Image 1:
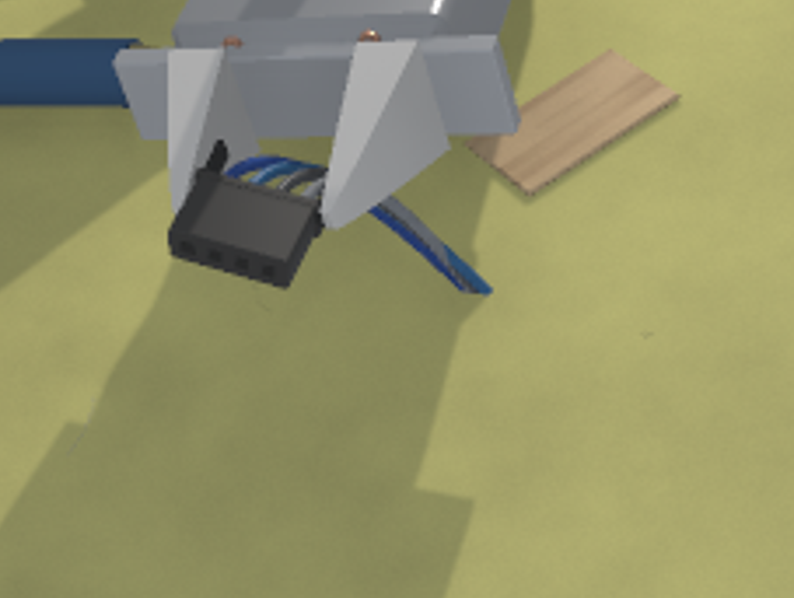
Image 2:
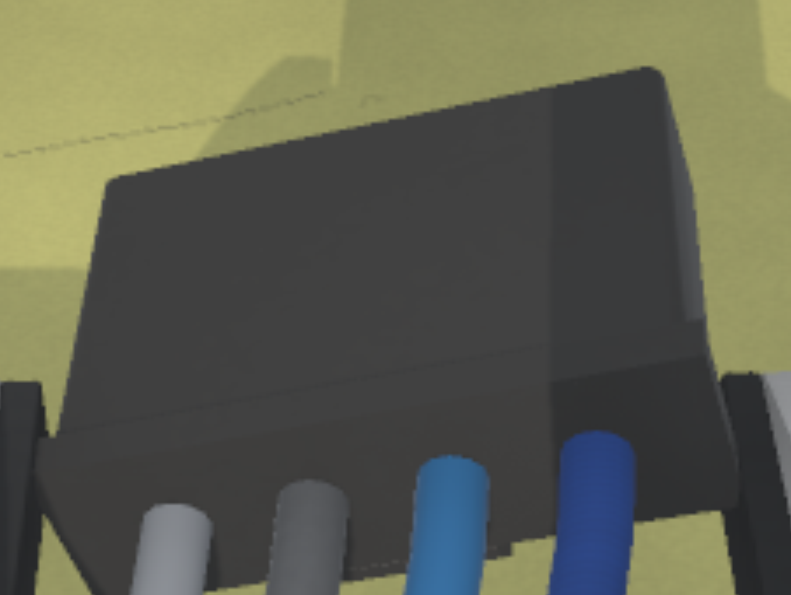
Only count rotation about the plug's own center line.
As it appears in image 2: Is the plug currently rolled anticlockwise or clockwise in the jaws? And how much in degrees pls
Anticlockwise, 16.7 deg
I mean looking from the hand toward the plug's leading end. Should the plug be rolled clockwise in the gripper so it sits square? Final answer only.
Yes
